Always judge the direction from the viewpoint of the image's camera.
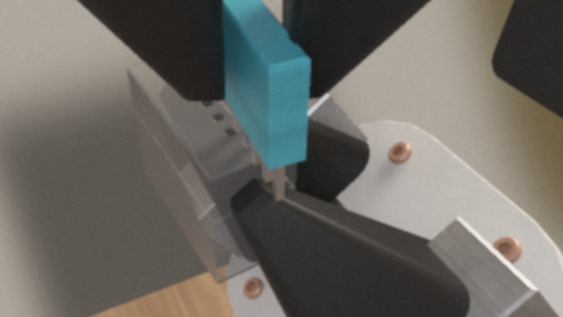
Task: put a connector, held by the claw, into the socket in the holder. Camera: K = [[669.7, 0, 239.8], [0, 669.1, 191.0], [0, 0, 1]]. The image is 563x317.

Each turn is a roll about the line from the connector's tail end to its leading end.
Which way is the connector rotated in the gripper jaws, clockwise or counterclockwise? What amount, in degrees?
19 degrees counterclockwise

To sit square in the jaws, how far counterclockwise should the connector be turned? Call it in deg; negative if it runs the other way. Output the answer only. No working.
-19

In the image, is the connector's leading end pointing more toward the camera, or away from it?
away
